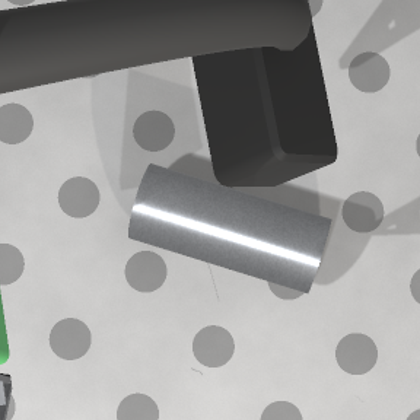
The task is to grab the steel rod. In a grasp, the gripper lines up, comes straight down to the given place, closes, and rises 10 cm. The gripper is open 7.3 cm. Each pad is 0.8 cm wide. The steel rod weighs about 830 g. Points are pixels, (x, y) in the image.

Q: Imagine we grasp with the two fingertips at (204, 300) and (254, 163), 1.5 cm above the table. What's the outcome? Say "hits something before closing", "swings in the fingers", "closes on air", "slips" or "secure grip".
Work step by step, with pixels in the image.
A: Way in: clear.
The fingers overlap it by 2.3 cm from their tips.
Width at the pads: 3.8 cm
Once gripped, the pads press on it head-on.
Weight: about 830 g
Center of mass: (229, 228), 0.0 cm horizontally from the middle of where it's gripped
The pads can hold that.
Answer: secure grip
